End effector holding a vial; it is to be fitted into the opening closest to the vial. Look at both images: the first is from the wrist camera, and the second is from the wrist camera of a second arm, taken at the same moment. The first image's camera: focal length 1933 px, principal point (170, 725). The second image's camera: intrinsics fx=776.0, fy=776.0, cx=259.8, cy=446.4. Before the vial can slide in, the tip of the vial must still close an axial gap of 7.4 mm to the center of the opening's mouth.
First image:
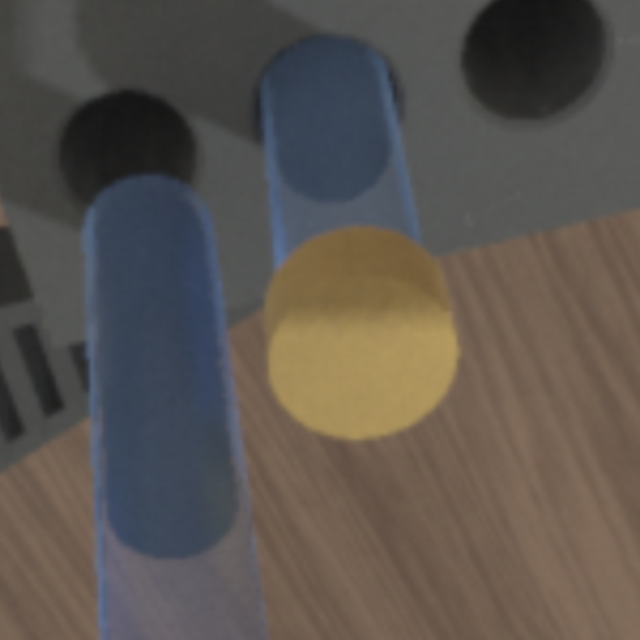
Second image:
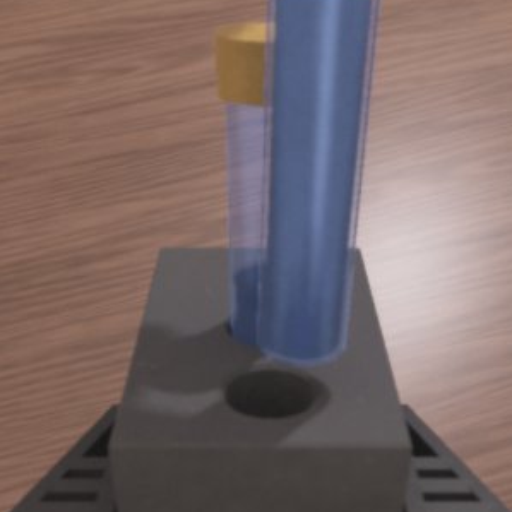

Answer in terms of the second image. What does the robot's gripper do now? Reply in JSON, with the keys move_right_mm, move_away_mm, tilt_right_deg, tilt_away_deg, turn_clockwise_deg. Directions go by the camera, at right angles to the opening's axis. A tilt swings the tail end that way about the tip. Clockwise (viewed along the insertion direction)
{"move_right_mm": -4.9, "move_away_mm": -1.2, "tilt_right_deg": -2, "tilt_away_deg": -2, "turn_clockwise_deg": 0}
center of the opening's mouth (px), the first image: (127, 159)
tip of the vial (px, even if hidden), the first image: (148, 229)
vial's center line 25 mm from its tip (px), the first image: (159, 356)
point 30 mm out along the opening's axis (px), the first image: (124, 301)
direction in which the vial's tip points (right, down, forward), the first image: [-0.05, -0.70, 0.71]
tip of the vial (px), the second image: (300, 348)
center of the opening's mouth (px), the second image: (270, 389)
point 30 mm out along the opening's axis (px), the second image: (271, 214)
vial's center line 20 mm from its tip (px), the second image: (308, 227)
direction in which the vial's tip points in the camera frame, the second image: [-0.03, 0.82, 0.57]
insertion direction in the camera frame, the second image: [0.00, 0.80, 0.60]
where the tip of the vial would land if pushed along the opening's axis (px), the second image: (299, 386)
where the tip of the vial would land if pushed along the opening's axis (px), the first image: (148, 197)
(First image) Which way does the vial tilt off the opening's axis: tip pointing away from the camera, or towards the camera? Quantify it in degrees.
1 deg towards
